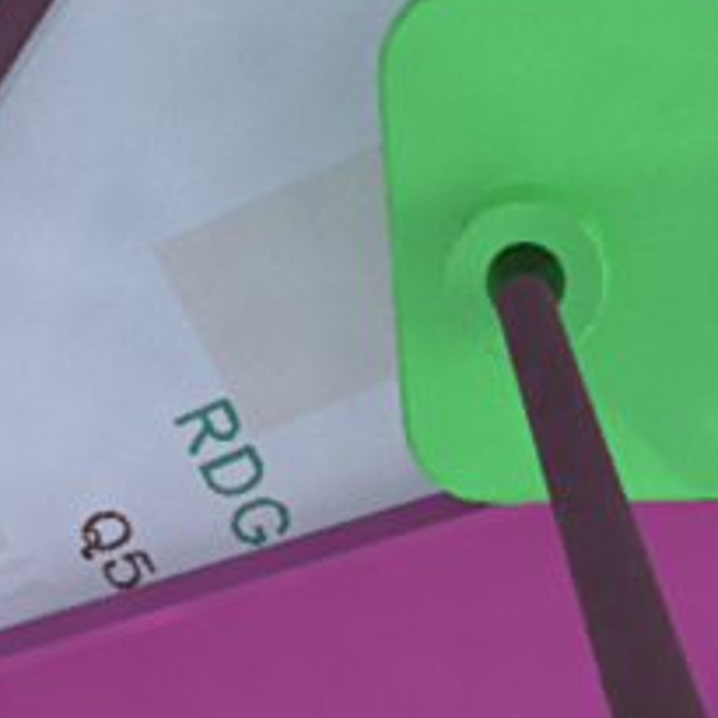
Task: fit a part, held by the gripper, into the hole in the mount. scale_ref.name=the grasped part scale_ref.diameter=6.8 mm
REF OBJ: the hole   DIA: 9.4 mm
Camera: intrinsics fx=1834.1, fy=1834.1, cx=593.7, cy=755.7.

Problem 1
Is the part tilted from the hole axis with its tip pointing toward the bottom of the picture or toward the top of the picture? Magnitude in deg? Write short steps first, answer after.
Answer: Tip at [524, 303]
50 mm back along its center line: [582, 481]
If it were straight, that would be at [506, 438]
The difference has a component of 45.6 px toward the bottom of the picture
At about 10.45 px/mm, that's 45.6 / 10.45 = 4.4 mm
Its back end leans asin(4.4 / 50) = 5° that way, so its tip points toward the top of the picture
So: 5° up

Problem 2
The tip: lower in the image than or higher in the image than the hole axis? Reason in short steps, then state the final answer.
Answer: Tip at [524, 303], hole at [525, 282]
Gap along the axis ≈ 2.2 mm
Pushed straight in, it lands at [525, 298]
Its miss has a component of 15.7 px toward the bottom of the picture
Scale that way ≈ 8.64 px/mm
Offset = 15.7 / 8.64 = 1.8 mm
So: lower

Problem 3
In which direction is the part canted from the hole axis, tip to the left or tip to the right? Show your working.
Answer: Tip at [524, 303]
50 mm back along its center line: [582, 481]
If it were straight, that would be at [506, 438]
The difference has a component of 75.3 px to the right
At about 10.88 px/mm, that's 75.3 / 10.88 = 6.9 mm
Its back end leans asin(6.9 / 50) = 8° that way, so its tip points to the left
So: left

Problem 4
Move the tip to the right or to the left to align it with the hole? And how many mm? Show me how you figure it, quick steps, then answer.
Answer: Tip at [524, 303], hole at [525, 282]
Gap along the axis ≈ 2.2 mm
Pushed straight in, it lands at [525, 298]
Its miss has a component of 0.8 px to the left
Scale that way ≈ 8.61 px/mm
Offset = 0.8 / 8.61 = 0.1 mm
So: 0.1 mm right
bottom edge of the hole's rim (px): [526, 323]
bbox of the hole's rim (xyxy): [485, 241, 565, 322]
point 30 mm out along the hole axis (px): [515, 352]
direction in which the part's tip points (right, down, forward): [-0.14, -0.54, 0.83]
